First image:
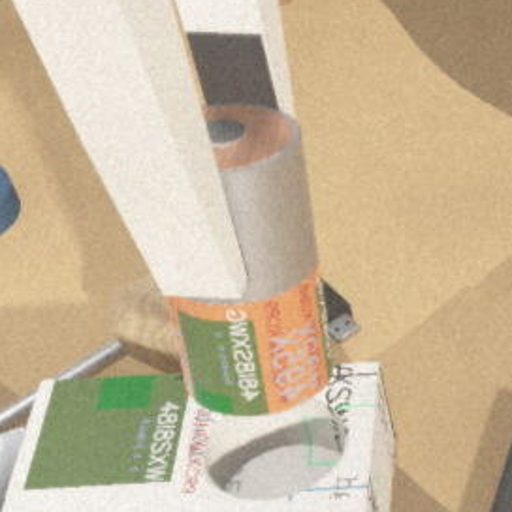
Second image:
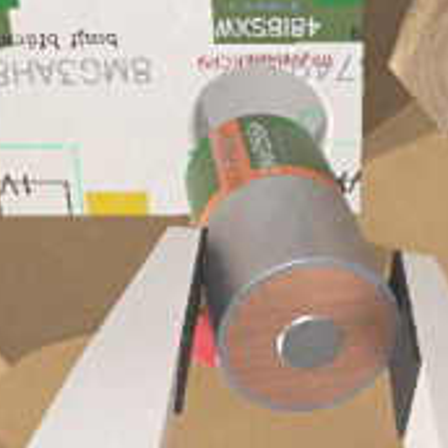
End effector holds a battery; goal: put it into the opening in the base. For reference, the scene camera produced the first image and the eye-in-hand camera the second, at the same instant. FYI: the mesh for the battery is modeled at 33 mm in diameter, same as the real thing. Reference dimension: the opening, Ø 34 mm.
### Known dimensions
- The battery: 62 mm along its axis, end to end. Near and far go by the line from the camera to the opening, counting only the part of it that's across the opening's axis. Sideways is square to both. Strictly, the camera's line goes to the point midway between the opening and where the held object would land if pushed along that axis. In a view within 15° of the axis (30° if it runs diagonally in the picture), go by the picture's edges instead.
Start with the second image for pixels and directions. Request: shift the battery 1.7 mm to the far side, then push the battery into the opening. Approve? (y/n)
No. That move goes the wrong way. Swing the battery's tail end 11.2 degrees left, pivoting on its tip. Shift the battery 1.7 mm to the near side. Then guide it straight in.
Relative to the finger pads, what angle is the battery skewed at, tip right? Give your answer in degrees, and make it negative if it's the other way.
-11.2
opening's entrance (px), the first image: (274, 441)
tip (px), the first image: (260, 374)
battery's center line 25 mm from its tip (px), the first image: (244, 283)
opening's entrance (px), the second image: (261, 131)
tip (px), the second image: (256, 178)
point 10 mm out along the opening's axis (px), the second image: (259, 147)
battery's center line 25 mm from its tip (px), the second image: (274, 234)
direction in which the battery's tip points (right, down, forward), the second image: [-0.16, -0.46, 0.87]
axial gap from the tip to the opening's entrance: 23.7 mm
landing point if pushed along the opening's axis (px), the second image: (260, 137)
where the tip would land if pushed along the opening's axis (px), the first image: (281, 441)
